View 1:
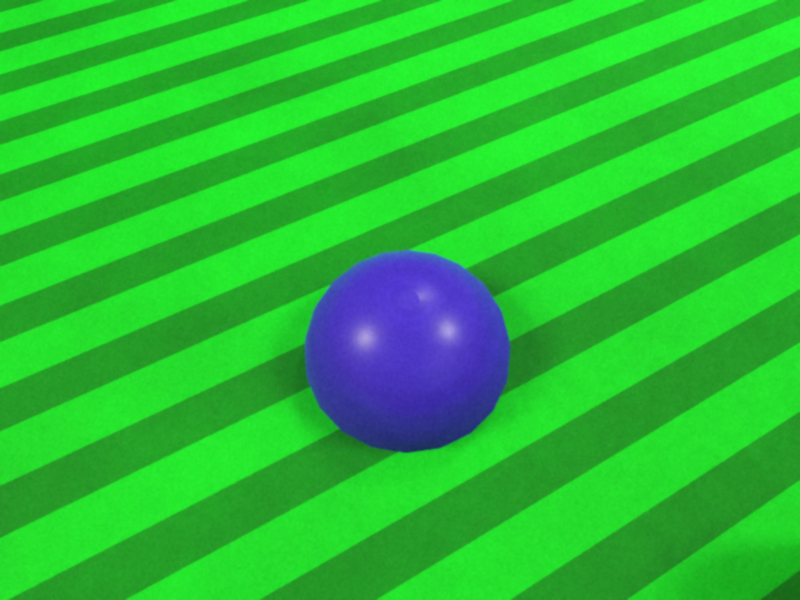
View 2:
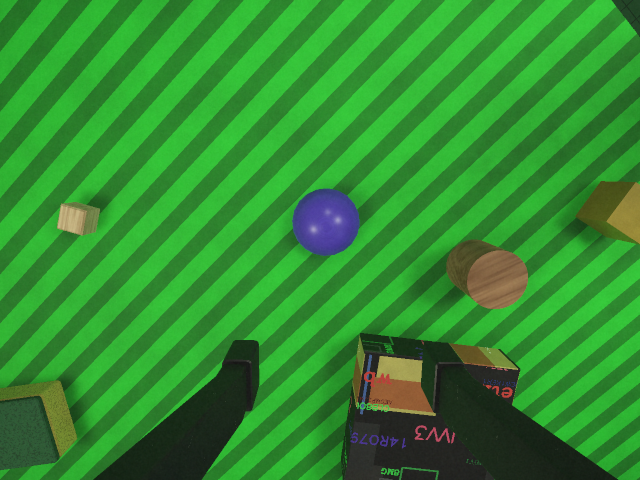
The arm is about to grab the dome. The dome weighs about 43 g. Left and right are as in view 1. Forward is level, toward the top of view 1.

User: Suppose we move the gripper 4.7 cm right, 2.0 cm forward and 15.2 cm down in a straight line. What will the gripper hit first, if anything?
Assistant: Nothing
